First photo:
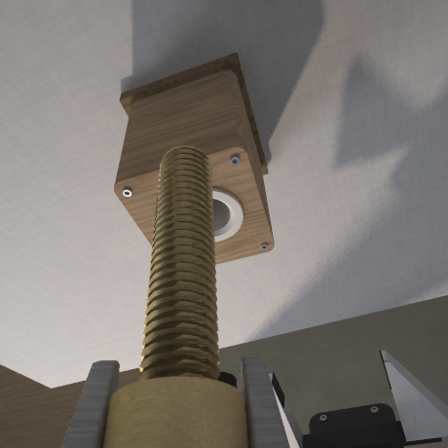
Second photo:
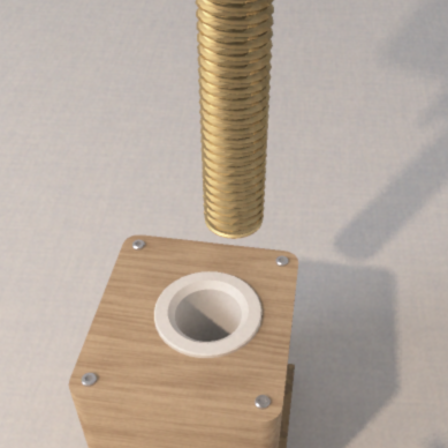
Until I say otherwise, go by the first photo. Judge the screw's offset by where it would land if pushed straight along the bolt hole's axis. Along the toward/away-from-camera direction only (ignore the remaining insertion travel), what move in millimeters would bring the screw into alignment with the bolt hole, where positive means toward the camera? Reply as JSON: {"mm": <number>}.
{"mm": -32.1}

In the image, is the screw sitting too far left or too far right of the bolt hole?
Left

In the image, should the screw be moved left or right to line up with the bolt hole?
Right

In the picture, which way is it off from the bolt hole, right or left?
left
